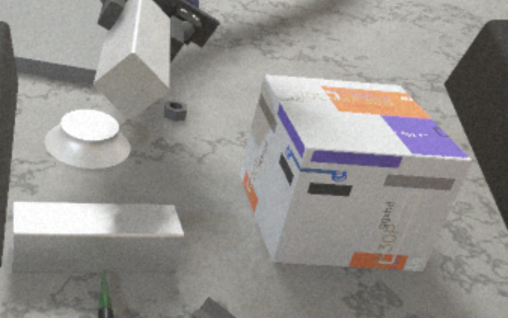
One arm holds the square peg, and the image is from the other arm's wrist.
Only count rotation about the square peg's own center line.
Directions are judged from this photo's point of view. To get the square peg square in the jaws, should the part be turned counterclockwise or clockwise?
counterclockwise
